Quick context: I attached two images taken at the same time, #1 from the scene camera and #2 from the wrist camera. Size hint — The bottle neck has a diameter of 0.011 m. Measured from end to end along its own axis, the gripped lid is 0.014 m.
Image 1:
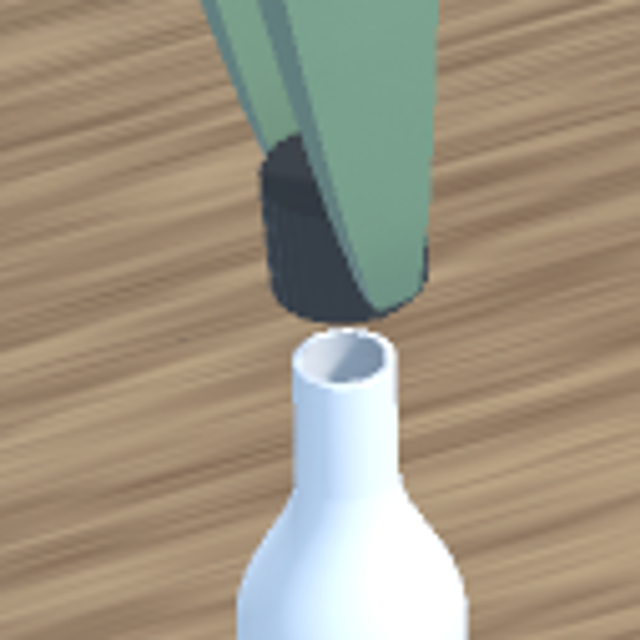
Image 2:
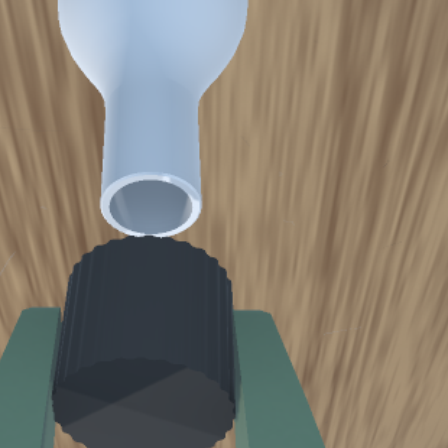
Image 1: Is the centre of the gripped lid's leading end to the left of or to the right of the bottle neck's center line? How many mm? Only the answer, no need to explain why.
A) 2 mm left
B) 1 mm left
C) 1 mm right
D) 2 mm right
C
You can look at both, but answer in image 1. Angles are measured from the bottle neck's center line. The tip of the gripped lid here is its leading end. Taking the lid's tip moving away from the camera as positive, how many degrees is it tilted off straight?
4°
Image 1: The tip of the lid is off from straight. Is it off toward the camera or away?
away
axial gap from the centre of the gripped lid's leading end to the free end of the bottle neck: 10 mm
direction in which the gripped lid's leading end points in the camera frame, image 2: [0.06, -0.67, 0.74]
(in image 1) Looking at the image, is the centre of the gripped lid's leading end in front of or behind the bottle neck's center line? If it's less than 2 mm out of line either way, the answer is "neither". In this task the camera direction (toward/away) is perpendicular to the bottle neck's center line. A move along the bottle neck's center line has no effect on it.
neither
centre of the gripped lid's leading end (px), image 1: x=349, y=275
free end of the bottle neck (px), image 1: x=343, y=357
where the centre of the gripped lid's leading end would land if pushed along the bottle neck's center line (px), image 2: x=150, y=212
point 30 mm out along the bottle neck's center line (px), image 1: x=337, y=118
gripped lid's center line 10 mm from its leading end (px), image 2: x=144, y=374
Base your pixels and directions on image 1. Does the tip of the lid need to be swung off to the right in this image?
No.
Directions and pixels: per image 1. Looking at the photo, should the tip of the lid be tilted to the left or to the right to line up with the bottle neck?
To the left.
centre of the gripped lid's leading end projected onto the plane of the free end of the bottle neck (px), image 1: x=351, y=355
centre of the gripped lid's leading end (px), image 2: x=150, y=291
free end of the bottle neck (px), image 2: x=150, y=207
